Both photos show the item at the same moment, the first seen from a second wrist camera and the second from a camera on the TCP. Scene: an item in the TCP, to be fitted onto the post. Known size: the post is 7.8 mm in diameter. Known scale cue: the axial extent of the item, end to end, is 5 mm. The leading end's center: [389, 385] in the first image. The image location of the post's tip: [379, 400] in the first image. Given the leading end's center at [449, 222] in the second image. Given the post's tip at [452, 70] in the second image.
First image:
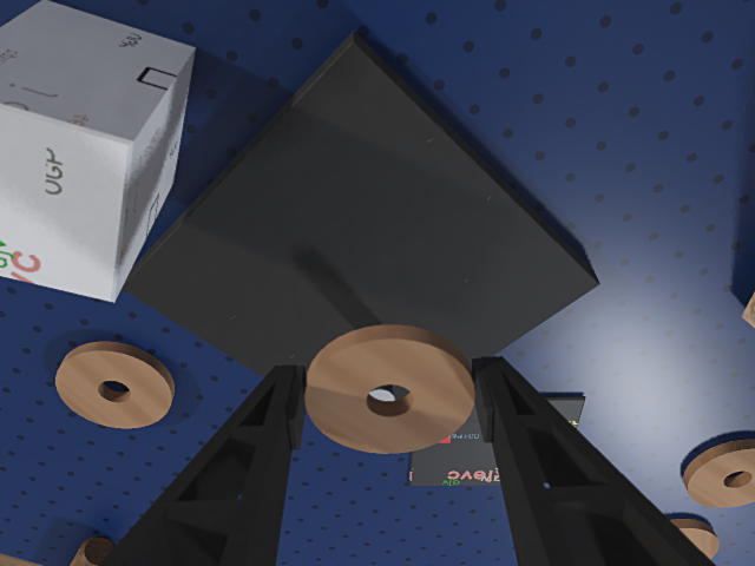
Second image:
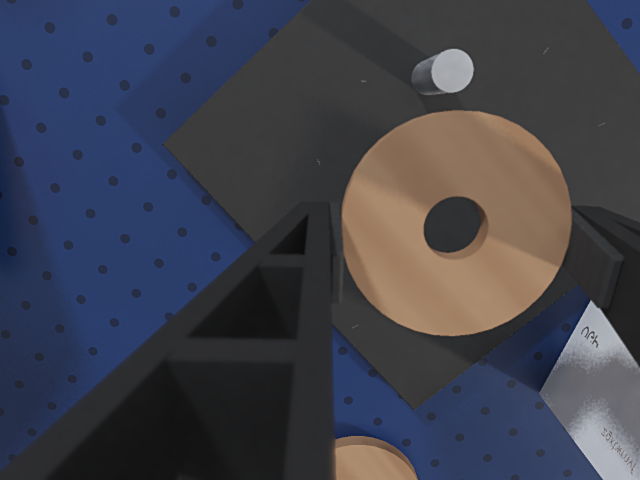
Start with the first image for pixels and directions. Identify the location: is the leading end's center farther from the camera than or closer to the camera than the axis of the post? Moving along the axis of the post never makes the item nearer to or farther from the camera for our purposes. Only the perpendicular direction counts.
Closer
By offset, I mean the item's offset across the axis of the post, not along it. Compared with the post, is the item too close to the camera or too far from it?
Too close
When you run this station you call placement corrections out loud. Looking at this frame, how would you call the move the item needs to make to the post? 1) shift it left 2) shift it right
1
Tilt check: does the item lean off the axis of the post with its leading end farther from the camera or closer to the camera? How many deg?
Closer, 1°
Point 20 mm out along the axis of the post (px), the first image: [380, 462]
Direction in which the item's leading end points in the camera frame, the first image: [-0.01, -0.62, 0.78]
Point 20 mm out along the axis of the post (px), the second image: [482, 62]
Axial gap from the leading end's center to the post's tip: 19 mm
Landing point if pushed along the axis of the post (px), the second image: [428, 203]
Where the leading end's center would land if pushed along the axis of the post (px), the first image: [387, 328]
